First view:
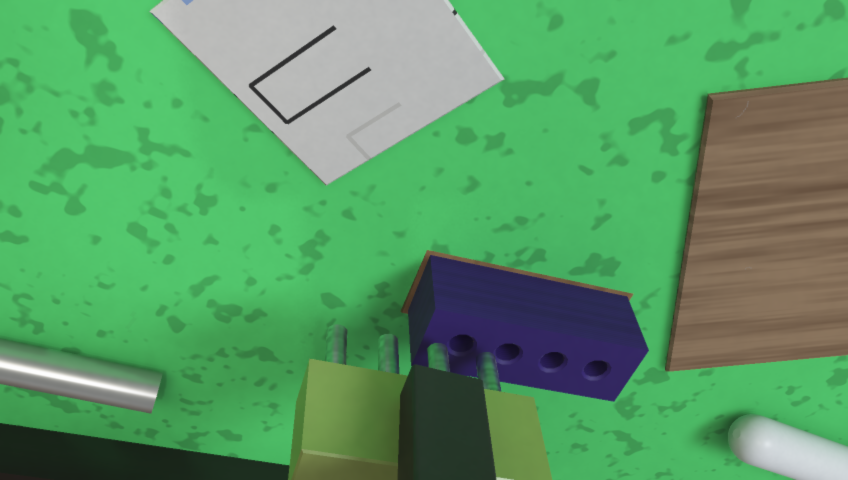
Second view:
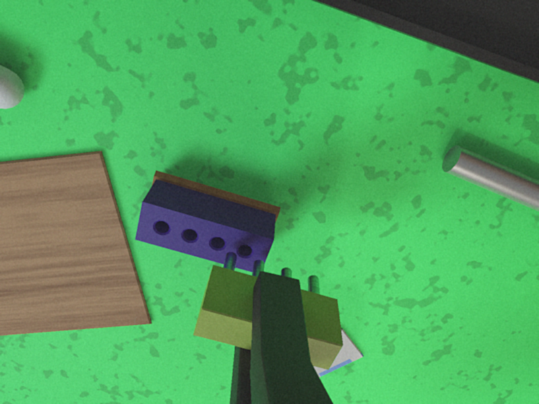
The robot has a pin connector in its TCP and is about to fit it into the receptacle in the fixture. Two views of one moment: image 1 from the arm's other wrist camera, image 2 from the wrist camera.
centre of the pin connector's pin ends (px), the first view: (412, 345)
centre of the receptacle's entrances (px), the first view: (530, 358)
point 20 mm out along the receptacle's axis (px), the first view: (553, 460)
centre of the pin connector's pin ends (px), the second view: (272, 267)
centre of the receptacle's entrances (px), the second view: (203, 239)
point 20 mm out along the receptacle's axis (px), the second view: (188, 288)
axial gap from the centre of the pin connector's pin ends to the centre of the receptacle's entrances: 3 mm
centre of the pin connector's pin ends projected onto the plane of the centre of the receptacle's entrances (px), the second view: (273, 261)
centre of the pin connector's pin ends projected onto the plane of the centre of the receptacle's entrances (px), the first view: (412, 332)
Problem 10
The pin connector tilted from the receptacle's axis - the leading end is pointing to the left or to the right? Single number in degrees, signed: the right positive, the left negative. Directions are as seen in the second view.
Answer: 0
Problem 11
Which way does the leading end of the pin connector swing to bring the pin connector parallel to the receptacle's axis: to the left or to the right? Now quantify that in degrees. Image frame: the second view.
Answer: 0°
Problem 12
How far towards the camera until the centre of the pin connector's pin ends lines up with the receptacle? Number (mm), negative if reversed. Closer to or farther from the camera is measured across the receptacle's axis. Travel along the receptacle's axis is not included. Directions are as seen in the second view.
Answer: 3
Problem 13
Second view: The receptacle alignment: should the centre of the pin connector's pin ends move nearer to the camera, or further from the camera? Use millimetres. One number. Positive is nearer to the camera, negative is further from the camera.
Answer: 3
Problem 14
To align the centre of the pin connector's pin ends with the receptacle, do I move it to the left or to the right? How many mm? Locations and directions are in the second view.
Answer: left, 20 mm
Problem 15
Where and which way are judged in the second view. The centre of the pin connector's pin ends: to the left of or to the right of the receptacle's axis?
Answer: right
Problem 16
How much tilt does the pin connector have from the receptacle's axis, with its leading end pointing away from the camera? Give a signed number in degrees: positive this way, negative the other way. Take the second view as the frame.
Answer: 0
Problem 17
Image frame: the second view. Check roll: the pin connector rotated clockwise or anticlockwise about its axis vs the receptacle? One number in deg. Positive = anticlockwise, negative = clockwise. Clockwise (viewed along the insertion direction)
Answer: 0
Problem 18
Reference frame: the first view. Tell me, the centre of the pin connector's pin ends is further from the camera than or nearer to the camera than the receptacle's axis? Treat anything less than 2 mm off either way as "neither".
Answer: nearer
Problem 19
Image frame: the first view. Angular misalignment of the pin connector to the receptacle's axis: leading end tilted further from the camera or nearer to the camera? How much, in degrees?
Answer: 0°
